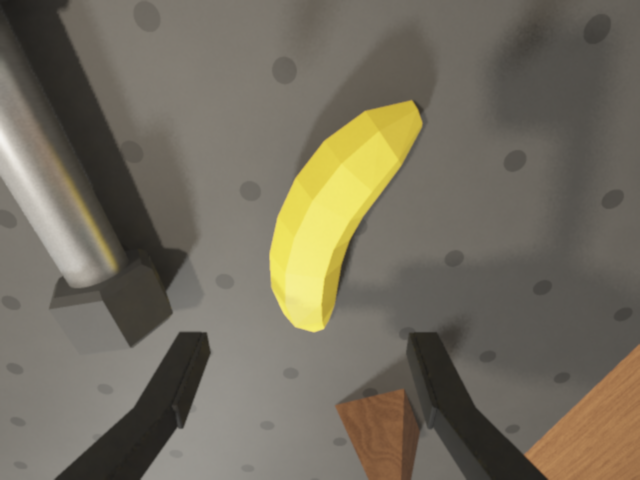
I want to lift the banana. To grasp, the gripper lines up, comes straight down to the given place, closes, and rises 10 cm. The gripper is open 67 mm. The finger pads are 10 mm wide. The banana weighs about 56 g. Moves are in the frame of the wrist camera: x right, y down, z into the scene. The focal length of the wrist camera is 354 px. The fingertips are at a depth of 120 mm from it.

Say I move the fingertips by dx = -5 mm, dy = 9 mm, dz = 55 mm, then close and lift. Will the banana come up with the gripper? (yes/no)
no

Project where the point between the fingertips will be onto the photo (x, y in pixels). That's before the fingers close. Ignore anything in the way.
[301, 328]

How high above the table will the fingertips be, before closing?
14 mm

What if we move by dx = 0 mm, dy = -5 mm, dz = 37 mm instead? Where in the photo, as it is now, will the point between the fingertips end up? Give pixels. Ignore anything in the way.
[311, 306]
